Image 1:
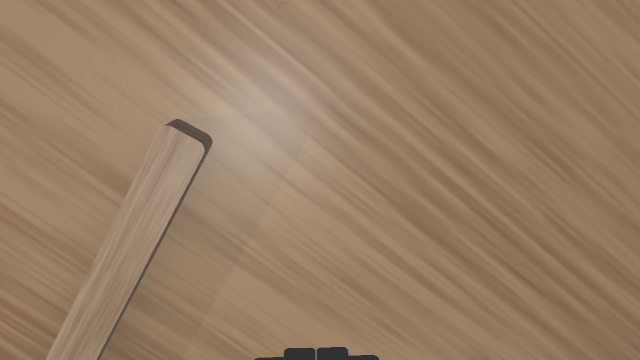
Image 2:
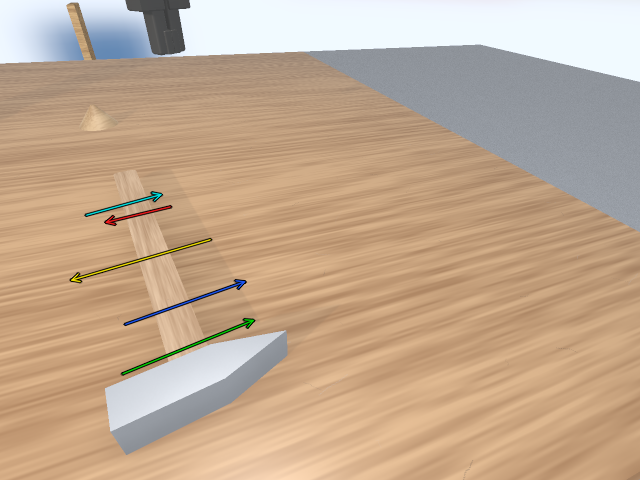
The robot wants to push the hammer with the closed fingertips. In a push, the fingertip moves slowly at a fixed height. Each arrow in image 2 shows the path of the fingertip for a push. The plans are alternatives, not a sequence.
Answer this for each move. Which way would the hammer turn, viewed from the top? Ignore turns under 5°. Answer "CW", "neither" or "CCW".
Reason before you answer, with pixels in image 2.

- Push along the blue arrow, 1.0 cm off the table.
Center of mass: (183, 355)
Path: (125, 324) to (244, 281)
Looking along the push, its line passes 4.0 cm left of the center of mass.
Pushing on the left turns it clockwise.
Answer: CW

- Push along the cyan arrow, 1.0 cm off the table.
Center of mass: (183, 355)
Path: (86, 215) to (160, 194)
Looking along the push, its line passes 18.8 cm left of the center of mass.
Pushing on the left turns it clockwise.
Answer: CW

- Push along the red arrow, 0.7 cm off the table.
Center of mass: (183, 355)
Path: (170, 206) to (106, 222)
Looking along the push, its line passes 17.0 cm right of the center of mass.
Pushing on the right turns it counterclockwise.
Answer: CCW

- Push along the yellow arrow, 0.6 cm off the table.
Center of mass: (183, 355)
Path: (210, 239) to (71, 280)
Looking along the push, its line passes 10.5 cm right of the center of mass.
Pushing on the right turns it counterclockwise.
Answer: CCW
